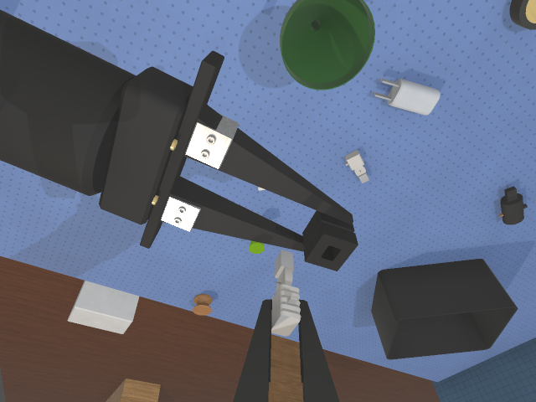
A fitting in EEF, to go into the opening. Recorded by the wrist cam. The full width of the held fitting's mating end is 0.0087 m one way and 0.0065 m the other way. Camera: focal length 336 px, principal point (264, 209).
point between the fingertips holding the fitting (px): (284, 301)
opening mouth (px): (330, 253)

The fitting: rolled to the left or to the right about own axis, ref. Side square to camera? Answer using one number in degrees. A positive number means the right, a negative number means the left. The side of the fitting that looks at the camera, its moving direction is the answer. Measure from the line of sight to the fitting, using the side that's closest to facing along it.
+22
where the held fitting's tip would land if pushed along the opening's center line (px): (283, 249)
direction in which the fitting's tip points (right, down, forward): [0.04, -0.62, 0.79]
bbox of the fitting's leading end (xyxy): [275, 249, 293, 264]

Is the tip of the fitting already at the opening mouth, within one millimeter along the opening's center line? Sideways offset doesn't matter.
no

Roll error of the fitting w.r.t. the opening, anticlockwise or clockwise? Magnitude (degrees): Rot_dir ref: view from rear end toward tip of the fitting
1 deg anticlockwise

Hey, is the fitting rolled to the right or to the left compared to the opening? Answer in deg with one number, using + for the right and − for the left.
-1
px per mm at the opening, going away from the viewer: 1.4

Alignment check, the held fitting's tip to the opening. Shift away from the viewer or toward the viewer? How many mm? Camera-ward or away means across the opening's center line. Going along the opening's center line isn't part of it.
5.6 mm away

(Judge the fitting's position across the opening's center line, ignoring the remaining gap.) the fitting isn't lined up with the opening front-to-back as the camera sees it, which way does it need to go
back, away from the camera
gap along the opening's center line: 5.5 mm
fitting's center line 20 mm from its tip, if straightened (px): (284, 289)
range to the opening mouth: 17.5 cm

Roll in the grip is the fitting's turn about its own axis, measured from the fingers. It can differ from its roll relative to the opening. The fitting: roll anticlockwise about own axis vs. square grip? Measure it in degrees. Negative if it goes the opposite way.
-22
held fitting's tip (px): (284, 257)
